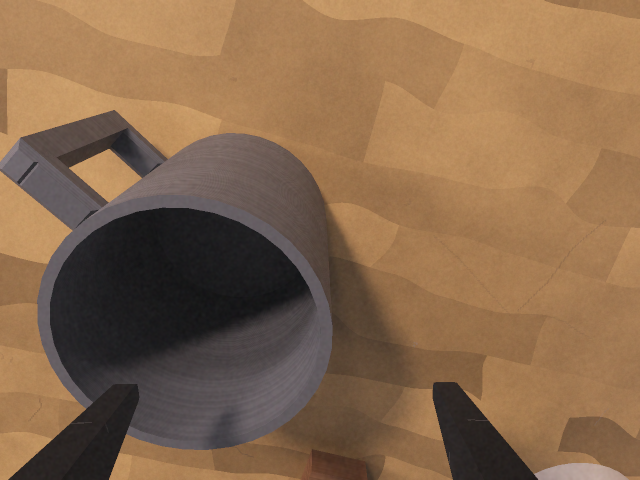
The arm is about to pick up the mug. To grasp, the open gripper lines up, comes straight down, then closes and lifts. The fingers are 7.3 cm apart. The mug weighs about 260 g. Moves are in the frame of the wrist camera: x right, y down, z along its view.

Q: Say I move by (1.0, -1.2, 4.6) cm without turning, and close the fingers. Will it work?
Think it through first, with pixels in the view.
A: Open fingertips: (216, 315) and (430, 314)
Their height above the table: 7.8 cm
Way in: clear.
The fingers overlap it by 2.4 cm from their tips.
Width at the pads: 0.5 cm
Once gripped, the pads press on it head-on.
Weight: about 260 g
Center of mass: (211, 246), 4.6 cm horizontally from the middle of where it's gripped
The pads can hold that.
Answer: Yes

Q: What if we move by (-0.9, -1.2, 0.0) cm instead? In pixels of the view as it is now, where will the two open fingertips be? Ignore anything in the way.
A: (102, 341) and (396, 339)

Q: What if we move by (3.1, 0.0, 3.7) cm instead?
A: (275, 355) and (501, 354)

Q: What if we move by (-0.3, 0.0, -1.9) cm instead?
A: (91, 418) and (440, 416)

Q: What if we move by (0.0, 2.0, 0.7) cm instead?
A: (147, 459) and (427, 457)
